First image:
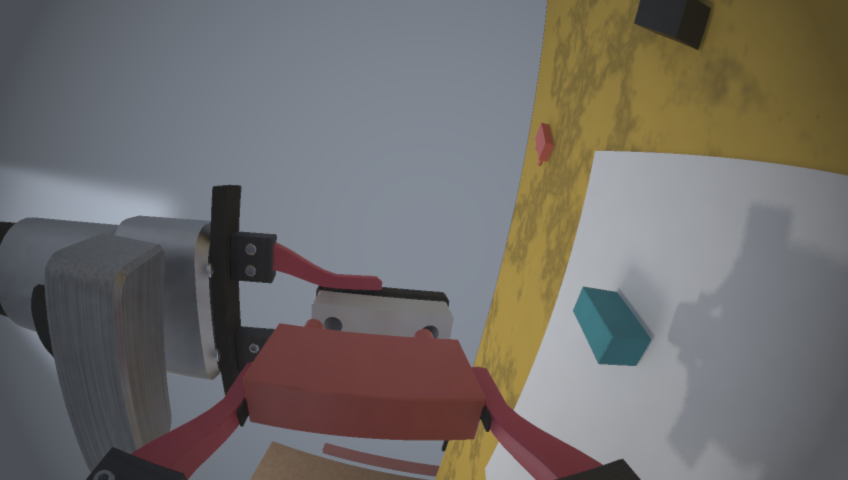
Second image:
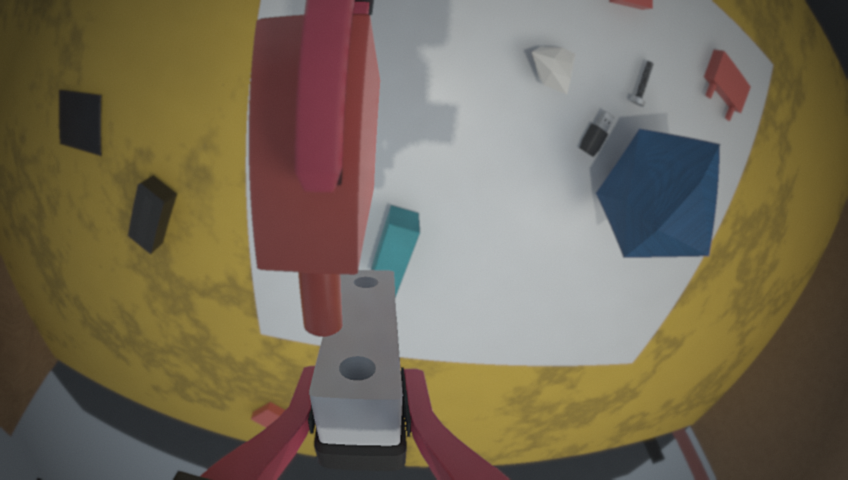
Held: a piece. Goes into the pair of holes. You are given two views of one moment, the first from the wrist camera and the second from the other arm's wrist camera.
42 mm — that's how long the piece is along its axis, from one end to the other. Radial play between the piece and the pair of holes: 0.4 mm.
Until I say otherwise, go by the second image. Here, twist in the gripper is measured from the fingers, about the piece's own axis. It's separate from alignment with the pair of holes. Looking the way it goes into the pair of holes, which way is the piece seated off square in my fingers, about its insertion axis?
Clockwise

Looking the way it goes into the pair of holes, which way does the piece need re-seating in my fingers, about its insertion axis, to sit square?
Counterclockwise

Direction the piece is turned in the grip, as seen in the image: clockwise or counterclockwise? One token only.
clockwise

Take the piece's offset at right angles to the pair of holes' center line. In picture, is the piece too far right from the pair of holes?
No

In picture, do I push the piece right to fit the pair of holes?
Yes

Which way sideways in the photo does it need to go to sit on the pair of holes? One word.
right

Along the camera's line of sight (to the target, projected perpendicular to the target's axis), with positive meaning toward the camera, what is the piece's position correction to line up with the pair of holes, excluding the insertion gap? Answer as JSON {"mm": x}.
{"mm": -3.9}
